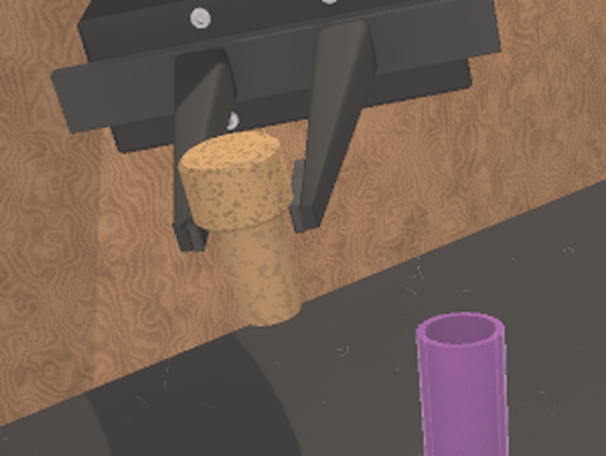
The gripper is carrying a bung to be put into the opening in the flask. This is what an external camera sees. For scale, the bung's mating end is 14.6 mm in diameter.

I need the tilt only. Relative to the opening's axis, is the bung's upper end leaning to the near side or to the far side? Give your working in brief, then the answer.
Tip at (272, 311)
30 mm back along its center line: (234, 176)
If it were straight, that would be at (254, 169)
The difference has a component of 3.1 px to the near side
At about 1.5 px/mm, that's 3.1 / 1.5 = 2.1 mm
Its upper end leans asin(2.1 / 30) = 4° that way, so its tip points to the far side
Final answer: Near side

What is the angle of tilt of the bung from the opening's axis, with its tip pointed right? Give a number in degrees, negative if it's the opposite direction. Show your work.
Tip at (272, 311)
30 mm back along its center line: (234, 176)
If it were straight, that would be at (254, 169)
The difference has a component of 19.9 px left
At about 5.06 px/mm, that's 19.9 / 5.06 = 3.9 mm
Its upper end leans asin(3.9 / 30) = 7° that way, so its tip points right
Final answer: 7

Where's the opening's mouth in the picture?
(460, 329)

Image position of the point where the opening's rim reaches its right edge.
(496, 326)

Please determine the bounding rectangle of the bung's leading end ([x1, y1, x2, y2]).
[243, 297, 301, 325]

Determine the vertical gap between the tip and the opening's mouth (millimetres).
6.3 mm

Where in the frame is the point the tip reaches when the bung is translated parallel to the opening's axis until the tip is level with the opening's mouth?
(276, 338)
